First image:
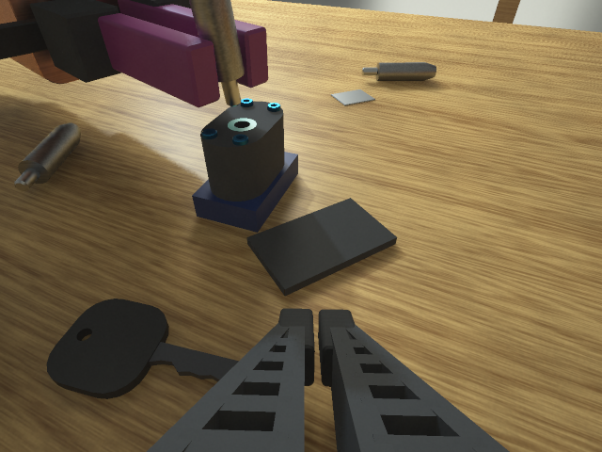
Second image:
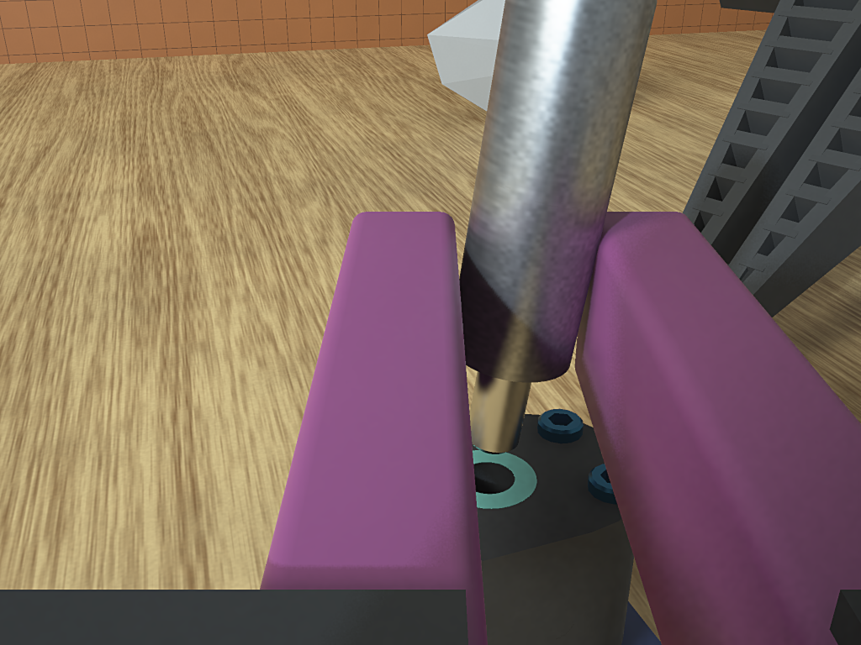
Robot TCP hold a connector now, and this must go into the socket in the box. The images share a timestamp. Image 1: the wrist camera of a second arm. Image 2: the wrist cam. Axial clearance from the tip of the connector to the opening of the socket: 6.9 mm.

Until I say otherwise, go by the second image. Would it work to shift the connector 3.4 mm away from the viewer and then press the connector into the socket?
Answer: No. Swing the connector's back end 8 degrees to the left, pivoting on its bottom. Then make that move, and slide it straight in.
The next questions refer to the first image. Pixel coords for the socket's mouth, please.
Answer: (242, 124)
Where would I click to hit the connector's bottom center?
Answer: (234, 104)
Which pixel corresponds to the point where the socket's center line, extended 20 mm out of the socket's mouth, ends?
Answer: (236, 68)
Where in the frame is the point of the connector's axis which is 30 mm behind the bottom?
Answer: (212, 12)
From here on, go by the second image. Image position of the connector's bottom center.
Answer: (490, 443)
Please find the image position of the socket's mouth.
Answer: (488, 477)
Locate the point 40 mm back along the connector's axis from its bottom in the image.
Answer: (571, 45)
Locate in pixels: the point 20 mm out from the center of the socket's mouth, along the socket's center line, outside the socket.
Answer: (493, 314)
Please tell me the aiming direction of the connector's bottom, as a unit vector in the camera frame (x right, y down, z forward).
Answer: [-0.14, 0.89, 0.44]
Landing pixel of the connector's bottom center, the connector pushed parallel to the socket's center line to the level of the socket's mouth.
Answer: (488, 496)
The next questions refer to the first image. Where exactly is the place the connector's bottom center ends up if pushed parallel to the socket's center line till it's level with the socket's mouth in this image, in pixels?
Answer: (236, 121)
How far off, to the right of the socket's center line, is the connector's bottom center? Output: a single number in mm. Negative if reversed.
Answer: -2.0
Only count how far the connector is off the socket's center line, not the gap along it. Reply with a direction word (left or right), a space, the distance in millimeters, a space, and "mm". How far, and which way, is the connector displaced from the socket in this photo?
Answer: left 2.0 mm
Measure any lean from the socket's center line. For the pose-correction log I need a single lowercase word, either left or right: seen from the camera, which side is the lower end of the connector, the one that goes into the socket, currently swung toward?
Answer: right
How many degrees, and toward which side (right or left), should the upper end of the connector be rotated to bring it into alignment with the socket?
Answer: 6° to the right
